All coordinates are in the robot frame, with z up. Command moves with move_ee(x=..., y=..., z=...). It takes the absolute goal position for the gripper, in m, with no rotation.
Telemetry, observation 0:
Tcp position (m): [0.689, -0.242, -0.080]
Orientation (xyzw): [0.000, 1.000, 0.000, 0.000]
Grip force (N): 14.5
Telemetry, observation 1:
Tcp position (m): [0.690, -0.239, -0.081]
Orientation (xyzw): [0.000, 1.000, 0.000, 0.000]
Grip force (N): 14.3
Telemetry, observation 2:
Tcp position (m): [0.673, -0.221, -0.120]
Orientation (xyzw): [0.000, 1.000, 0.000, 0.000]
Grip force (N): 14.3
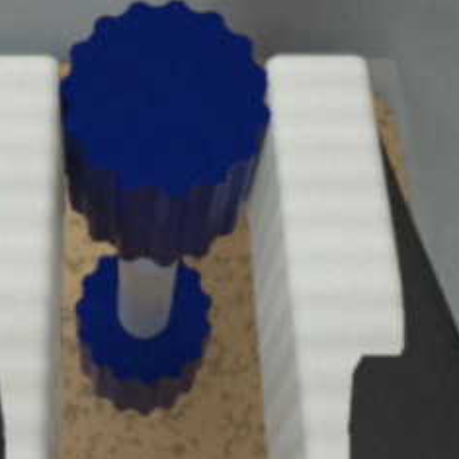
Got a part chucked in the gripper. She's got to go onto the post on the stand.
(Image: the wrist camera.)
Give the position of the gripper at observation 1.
[0.690, -0.239, -0.081]
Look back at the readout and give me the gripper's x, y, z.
[0.673, -0.221, -0.120]
